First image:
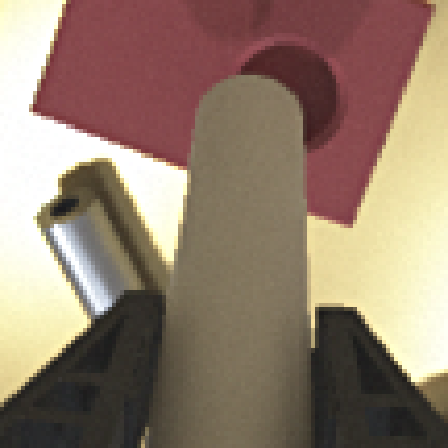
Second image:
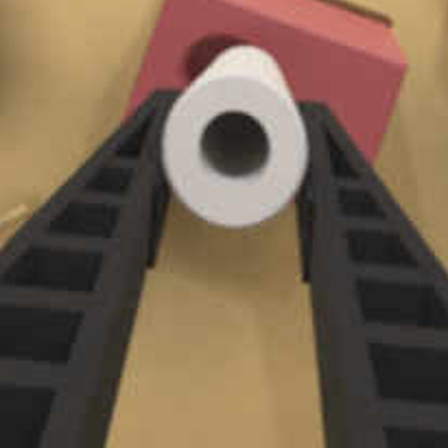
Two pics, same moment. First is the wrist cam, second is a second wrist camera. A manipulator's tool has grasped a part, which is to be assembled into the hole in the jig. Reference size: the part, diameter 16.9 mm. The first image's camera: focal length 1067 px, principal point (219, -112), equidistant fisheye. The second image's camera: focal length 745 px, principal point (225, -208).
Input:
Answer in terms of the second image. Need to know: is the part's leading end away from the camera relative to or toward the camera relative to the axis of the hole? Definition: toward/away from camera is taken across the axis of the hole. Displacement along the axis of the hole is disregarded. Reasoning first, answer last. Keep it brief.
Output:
Tip at (244, 86), hole at (220, 78)
Gap along the axis ≈ 10.6 mm
Pushed straight in, it lands at (245, 69)
Its miss has a component of 11.5 px toward the camera
Scale that way ≈ 4.25 px/mm
Offset = 11.5 / 4.25 = 2.7 mm
Answer: Toward
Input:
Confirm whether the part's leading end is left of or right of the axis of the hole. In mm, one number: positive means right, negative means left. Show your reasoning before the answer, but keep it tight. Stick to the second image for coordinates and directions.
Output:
Tip at (244, 86), hole at (220, 78)
Gap along the axis ≈ 10.6 mm
Pushed straight in, it lands at (245, 69)
Its miss has a component of 24.0 px right
Scale that way ≈ 4.25 px/mm
Offset = 24.0 / 4.25 = 5.6 mm
Answer: 5.6
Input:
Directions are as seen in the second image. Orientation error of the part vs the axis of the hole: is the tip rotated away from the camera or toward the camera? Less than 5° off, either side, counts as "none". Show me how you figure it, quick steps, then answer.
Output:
If it were straight, the part would be seen about 21° from end-on
It's seen about 5° from end-on
Its back end leans 21 - 5 = 16° toward the camera, so its tip points away from the camera
Answer: Away
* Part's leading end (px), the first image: (249, 122)
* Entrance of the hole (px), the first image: (285, 97)
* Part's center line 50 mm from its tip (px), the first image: (237, 320)
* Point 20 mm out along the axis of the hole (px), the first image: (287, 121)
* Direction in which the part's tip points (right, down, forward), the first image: [0.05, -0.27, 0.96]
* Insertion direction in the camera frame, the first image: [0.05, 0.01, 1.00]
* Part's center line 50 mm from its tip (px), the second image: (240, 114)
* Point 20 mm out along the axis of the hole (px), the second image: (215, 113)
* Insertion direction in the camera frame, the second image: [0.05, 0.01, 1.00]
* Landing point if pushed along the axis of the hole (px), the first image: (250, 109)
